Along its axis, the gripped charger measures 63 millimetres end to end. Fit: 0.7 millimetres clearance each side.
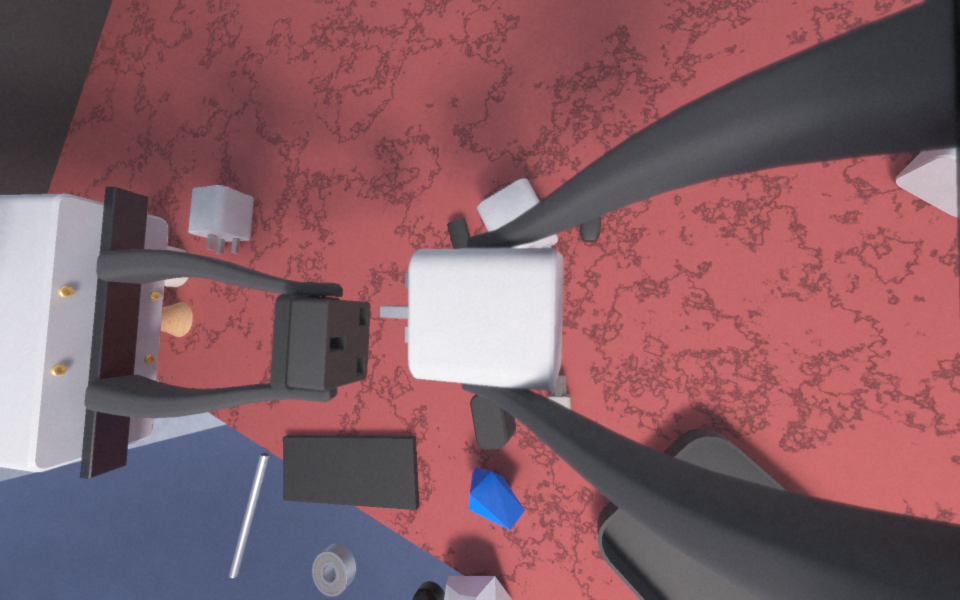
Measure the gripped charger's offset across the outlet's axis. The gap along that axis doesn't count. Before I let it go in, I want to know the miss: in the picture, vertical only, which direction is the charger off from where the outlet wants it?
Up
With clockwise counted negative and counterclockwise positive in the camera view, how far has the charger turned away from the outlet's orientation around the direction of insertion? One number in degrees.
+6°
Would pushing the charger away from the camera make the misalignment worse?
No
